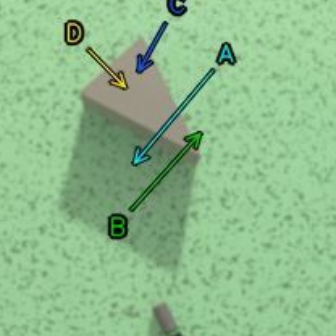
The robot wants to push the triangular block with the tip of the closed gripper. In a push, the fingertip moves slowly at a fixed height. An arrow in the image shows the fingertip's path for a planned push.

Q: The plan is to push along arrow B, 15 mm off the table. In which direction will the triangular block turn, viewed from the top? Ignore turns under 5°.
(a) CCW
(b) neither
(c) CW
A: a
